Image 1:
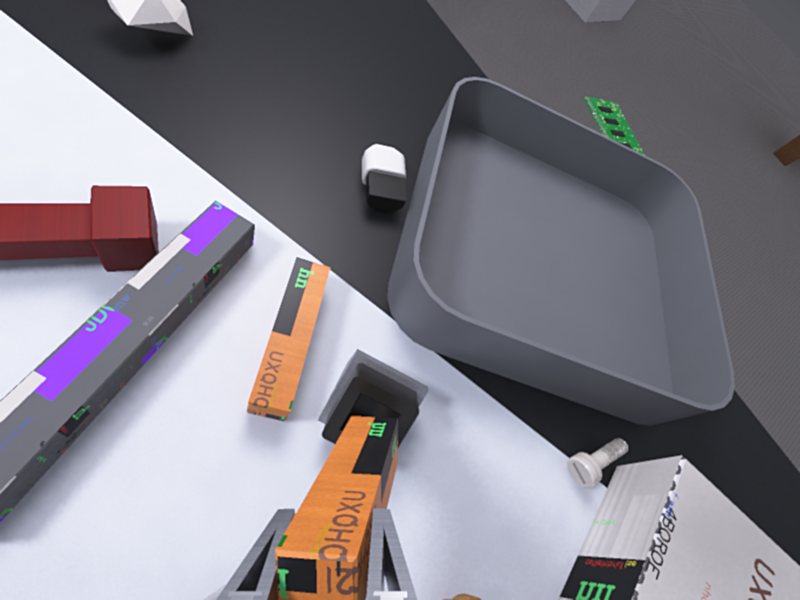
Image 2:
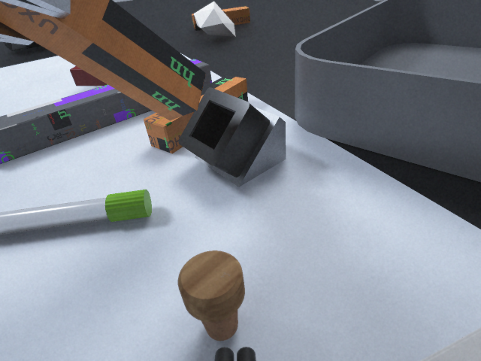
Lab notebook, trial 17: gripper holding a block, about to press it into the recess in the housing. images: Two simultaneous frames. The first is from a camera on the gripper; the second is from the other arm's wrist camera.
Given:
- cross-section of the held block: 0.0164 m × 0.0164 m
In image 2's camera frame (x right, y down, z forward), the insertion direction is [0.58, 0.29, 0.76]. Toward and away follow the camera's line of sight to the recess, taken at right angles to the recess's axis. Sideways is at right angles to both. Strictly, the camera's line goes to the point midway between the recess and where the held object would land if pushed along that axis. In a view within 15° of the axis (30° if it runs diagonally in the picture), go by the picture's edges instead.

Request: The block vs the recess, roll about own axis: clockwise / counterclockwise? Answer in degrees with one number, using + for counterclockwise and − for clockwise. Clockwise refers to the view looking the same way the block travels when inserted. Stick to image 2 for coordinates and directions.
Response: +29.4
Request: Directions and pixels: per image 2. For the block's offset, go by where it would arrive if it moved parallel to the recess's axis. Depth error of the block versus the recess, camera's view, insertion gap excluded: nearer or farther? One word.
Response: nearer
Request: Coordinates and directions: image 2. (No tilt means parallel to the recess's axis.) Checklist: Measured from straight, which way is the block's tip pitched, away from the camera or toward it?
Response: The tip is pitched 7.4° toward the camera.
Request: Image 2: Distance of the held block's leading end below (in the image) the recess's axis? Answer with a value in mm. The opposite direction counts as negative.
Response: -4
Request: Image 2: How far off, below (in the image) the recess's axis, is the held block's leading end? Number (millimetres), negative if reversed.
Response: -4
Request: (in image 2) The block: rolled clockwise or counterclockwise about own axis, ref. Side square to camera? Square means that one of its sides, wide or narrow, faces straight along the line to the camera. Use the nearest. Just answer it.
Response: counterclockwise
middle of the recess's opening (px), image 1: (370, 423)
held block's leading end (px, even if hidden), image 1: (374, 438)
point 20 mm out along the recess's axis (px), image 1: (366, 449)
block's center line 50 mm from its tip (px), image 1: (340, 527)
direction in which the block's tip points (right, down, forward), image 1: [0.11, -0.12, 0.99]
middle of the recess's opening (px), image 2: (211, 124)
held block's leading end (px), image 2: (188, 98)
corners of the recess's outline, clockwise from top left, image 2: (209, 101), (234, 112), (213, 149), (190, 135)
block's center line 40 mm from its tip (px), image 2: (87, 30)
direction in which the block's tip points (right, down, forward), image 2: [0.66, 0.34, 0.67]
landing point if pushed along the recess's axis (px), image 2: (217, 117)
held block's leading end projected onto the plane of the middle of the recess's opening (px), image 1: (377, 417)
